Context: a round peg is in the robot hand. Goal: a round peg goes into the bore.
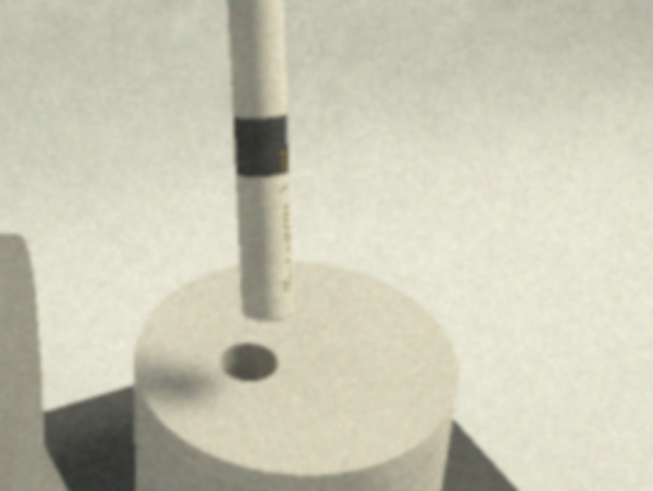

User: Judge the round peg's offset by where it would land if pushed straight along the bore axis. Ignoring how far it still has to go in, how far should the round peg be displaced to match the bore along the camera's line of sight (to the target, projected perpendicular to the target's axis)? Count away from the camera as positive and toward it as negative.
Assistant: +3.3 mm
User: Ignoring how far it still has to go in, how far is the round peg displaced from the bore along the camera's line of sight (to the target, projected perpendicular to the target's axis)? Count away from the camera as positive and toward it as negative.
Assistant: -3.3 mm
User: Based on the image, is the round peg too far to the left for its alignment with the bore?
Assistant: No
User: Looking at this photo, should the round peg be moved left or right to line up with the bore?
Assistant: It should be moved left.
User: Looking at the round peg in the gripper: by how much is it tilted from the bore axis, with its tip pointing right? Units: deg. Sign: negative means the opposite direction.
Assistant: 5
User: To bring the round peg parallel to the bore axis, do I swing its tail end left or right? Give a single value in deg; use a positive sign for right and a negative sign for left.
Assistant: 5
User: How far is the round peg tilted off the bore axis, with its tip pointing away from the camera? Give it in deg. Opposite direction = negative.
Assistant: -22
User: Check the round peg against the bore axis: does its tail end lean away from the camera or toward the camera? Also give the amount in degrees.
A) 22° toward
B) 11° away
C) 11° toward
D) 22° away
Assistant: D
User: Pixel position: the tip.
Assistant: (268, 315)
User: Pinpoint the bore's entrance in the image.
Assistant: (248, 362)
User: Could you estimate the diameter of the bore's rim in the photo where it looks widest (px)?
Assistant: 59
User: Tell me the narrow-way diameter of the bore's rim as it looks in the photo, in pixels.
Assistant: 39
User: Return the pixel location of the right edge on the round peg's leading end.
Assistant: (290, 314)
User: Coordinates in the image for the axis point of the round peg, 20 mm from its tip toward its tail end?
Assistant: (262, 170)
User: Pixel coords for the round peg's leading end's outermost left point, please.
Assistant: (246, 316)
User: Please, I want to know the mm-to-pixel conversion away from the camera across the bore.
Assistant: 4.6
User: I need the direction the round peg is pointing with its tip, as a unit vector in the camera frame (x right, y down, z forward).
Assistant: [0.05, 0.97, 0.22]
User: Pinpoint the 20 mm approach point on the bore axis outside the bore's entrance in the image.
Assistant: (253, 248)
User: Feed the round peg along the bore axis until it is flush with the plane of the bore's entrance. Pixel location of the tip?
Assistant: (264, 378)
